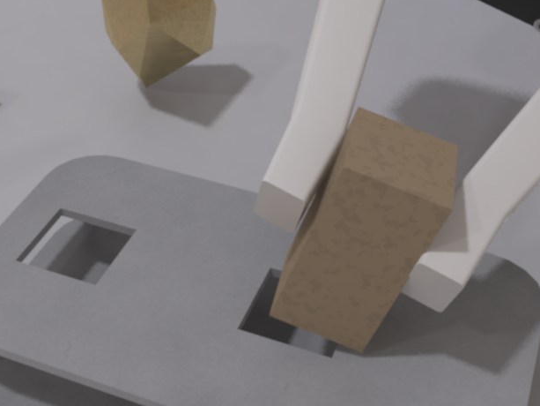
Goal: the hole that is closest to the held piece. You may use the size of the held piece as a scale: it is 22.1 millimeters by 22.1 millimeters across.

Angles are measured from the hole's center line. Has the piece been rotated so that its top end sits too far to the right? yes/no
yes

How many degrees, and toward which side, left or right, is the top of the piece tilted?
16 degrees, right

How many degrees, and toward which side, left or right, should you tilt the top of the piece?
16 degrees, left

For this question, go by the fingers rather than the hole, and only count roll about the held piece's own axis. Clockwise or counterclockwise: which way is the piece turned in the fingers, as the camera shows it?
counterclockwise

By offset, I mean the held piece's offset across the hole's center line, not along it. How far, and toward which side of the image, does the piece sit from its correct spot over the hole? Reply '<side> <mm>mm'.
right 5.2mm

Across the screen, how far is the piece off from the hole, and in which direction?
5.2 mm to the right

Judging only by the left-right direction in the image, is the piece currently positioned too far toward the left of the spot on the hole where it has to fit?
No

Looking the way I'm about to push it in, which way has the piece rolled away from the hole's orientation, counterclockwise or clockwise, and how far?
Counterclockwise, 8°.

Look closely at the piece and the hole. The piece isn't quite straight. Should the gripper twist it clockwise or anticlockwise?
clockwise
